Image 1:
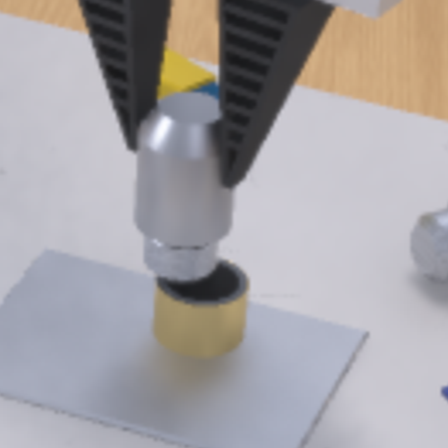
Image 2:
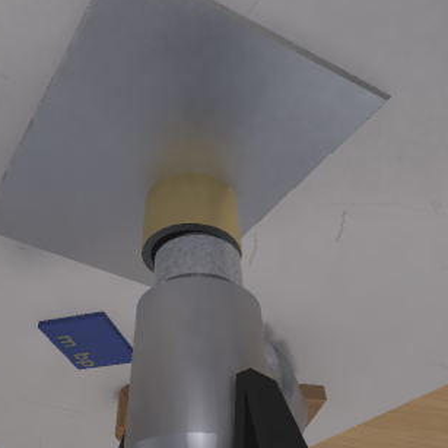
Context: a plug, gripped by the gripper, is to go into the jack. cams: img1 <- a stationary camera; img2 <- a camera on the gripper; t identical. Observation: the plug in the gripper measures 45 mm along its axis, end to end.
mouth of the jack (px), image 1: (202, 280)
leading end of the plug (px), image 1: (179, 268)
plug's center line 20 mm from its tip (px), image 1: (184, 199)
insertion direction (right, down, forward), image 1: [-0.05, 0.82, 0.56]
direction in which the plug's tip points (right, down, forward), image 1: [-0.05, 0.82, 0.56]
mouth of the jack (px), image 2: (191, 255)
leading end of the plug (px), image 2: (197, 251)
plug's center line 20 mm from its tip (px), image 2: (198, 343)
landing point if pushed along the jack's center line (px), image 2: (197, 240)
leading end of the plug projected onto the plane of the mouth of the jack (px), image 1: (178, 278)
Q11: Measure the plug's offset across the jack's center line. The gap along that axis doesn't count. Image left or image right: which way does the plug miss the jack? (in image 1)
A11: Image left
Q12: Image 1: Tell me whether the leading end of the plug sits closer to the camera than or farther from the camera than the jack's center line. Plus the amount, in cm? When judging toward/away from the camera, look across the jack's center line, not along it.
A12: 0.01 cm farther
